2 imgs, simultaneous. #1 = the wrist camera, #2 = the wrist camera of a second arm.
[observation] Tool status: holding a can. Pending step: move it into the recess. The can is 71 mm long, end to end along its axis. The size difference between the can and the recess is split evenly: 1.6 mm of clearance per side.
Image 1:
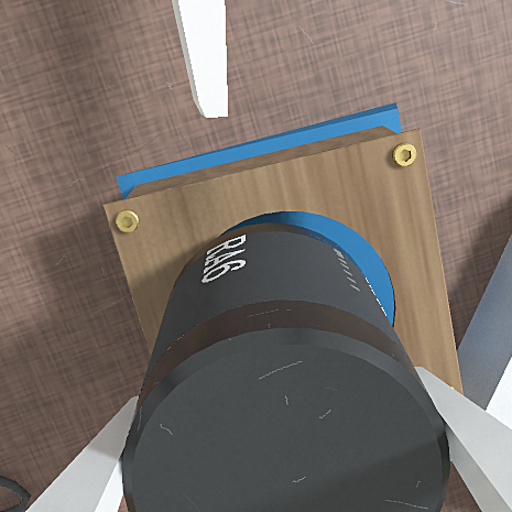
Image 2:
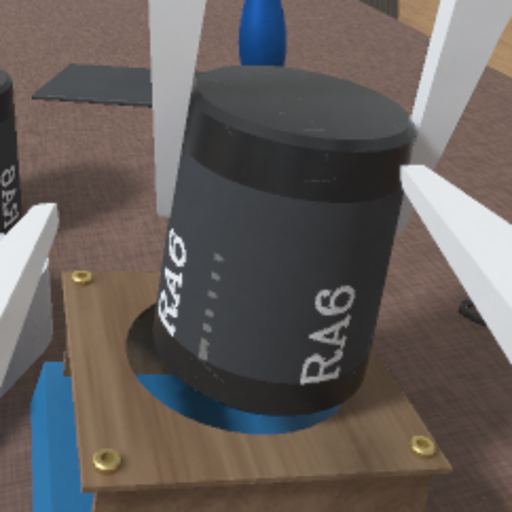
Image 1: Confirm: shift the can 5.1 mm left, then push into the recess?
No. That move goes the wrong way. Move the can 5.1 mm right. Then guide it straight in.
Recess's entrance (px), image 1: [288, 315]
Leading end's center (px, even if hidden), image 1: [270, 321]
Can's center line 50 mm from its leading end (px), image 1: [280, 419]
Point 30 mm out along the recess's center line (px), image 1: [297, 365]
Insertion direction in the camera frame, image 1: [-0.03, -0.29, 0.96]
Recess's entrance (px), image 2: [238, 353]
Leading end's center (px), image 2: [258, 346]
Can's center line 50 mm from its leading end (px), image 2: [288, 175]
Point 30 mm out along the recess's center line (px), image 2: [255, 252]
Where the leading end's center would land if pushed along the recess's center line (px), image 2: [256, 354]
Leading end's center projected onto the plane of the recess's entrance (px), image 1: [270, 317]
